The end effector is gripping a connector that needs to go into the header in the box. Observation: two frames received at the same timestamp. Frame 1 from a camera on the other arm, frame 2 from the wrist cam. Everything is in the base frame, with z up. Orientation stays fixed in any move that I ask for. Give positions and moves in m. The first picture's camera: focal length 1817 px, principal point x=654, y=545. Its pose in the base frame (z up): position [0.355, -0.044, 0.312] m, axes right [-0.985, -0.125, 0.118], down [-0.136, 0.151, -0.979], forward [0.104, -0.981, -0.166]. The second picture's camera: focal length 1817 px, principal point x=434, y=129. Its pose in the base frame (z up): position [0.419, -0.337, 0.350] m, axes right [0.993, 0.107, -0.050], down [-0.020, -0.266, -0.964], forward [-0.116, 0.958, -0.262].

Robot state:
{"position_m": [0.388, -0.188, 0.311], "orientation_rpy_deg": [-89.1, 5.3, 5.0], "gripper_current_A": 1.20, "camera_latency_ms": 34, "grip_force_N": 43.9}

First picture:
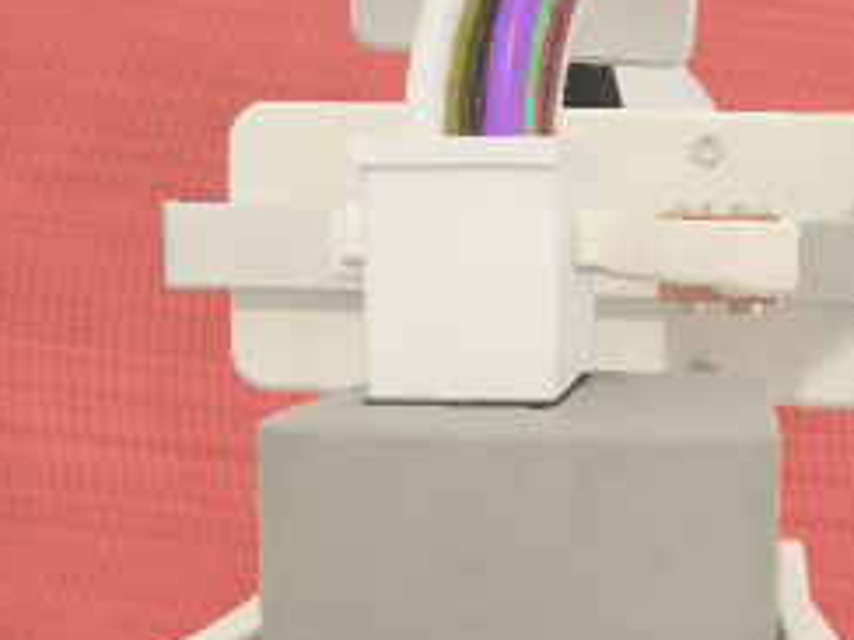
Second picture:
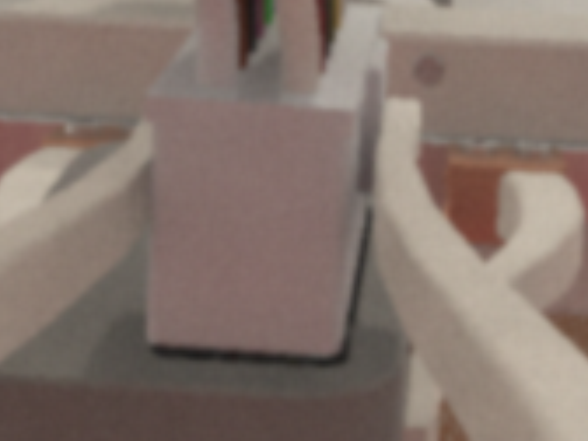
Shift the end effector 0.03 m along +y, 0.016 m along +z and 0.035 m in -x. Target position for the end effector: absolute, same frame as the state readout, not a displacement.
[0.353, -0.158, 0.327]
